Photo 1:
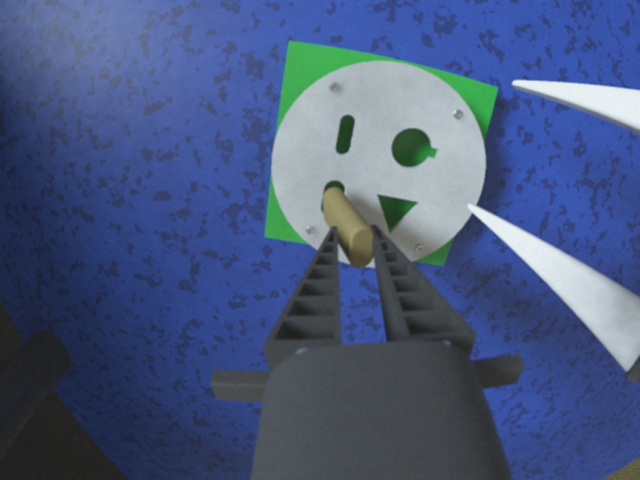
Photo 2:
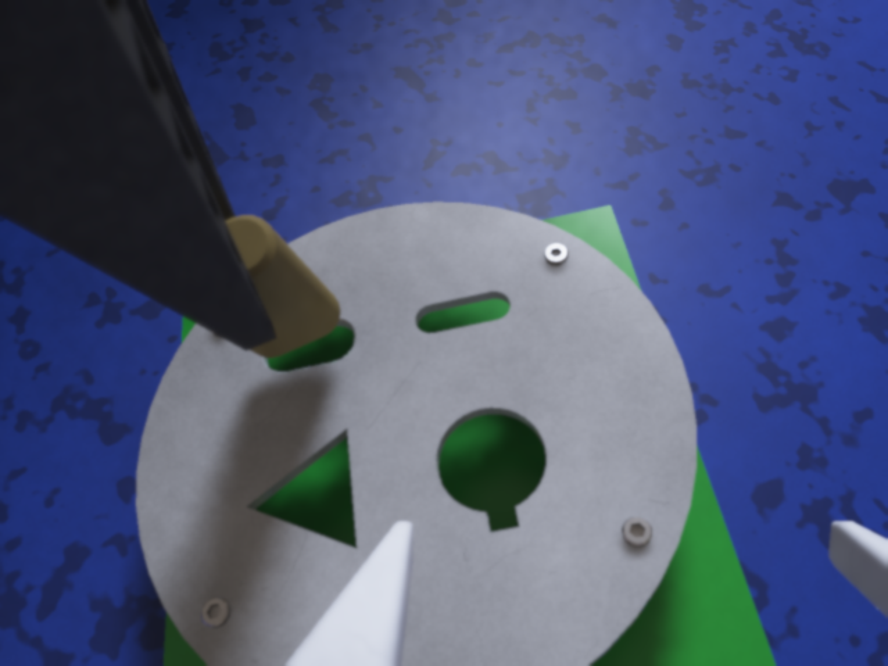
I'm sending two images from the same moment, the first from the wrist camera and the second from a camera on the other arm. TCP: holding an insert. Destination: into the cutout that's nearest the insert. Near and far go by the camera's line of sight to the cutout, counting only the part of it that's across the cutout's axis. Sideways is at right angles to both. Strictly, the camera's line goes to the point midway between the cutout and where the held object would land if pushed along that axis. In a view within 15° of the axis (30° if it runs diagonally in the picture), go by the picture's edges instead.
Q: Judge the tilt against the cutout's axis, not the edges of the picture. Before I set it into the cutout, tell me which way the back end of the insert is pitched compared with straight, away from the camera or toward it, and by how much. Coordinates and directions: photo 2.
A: Toward the camera by 16.2°
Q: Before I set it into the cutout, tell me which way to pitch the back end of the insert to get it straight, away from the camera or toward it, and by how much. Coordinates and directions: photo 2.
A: Away from the camera by 16.2°
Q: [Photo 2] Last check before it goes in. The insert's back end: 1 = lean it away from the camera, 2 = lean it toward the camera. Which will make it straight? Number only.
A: 1
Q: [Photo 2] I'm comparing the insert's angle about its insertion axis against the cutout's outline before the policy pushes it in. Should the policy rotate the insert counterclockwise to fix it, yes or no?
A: No.
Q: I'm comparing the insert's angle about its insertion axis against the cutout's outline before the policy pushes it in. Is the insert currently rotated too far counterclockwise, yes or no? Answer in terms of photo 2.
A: Yes.
